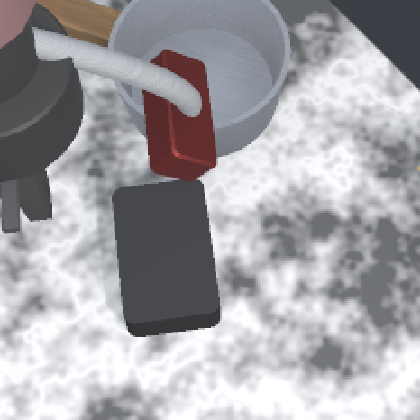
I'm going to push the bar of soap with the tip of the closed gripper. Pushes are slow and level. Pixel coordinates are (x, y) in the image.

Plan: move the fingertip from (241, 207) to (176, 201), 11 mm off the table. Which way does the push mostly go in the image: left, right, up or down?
left

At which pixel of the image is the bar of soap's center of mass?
(166, 256)

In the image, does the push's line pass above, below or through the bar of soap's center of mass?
Above it

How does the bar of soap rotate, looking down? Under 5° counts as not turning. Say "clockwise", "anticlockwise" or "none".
anticlockwise
